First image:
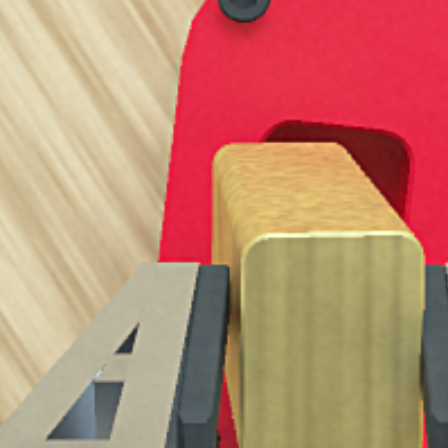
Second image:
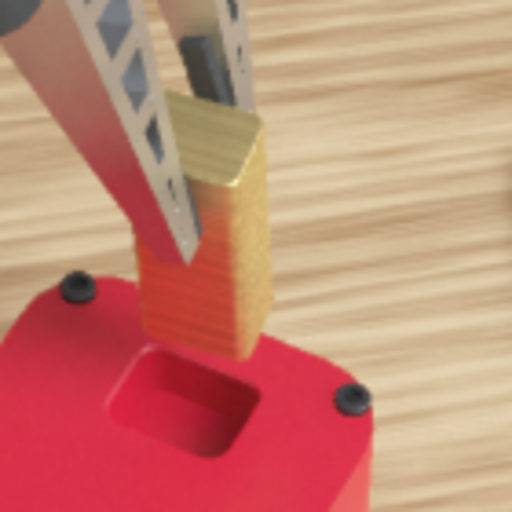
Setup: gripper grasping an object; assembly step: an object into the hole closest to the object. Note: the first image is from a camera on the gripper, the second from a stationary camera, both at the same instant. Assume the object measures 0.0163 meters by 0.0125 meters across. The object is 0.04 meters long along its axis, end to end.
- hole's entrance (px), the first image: x=328, y=223
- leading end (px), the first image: x=280, y=231
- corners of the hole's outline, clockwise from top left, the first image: x=264, y=121, x=413, y=137, x=392, y=325, x=243, y=309
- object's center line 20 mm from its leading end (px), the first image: x=302, y=282
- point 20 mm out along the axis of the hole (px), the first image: x=334, y=264
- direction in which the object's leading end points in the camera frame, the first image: [-0.14, -0.02, 0.99]
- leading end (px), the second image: x=207, y=314
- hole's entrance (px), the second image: x=183, y=401
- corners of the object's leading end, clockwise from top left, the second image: x=169, y=265, x=277, y=296, x=246, y=365, x=138, y=333
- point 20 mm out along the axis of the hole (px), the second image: x=183, y=310
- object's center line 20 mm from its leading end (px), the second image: x=201, y=229
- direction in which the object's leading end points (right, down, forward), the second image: [0.02, 0.45, 0.89]
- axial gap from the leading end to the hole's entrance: 14.6 mm
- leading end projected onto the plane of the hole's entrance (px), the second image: x=207, y=380
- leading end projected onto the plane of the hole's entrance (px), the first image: x=280, y=205
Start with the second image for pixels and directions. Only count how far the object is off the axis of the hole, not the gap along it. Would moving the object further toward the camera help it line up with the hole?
Yes
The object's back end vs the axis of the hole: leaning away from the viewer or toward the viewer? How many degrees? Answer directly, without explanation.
4.4° toward
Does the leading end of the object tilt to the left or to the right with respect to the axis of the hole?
right
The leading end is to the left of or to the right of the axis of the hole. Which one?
right
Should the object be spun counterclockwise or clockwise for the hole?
Clockwise
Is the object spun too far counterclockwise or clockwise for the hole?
Counterclockwise
